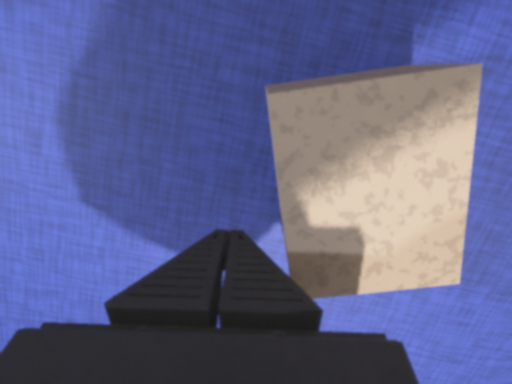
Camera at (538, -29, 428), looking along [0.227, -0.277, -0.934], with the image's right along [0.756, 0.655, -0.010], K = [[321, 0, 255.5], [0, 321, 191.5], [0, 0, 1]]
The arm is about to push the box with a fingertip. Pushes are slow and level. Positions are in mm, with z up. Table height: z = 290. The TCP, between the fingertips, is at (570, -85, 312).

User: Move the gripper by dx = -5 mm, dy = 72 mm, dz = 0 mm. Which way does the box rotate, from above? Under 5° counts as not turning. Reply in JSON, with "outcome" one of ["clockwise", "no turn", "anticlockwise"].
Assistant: {"outcome": "clockwise"}

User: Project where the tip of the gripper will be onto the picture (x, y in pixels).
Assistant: (348, 88)
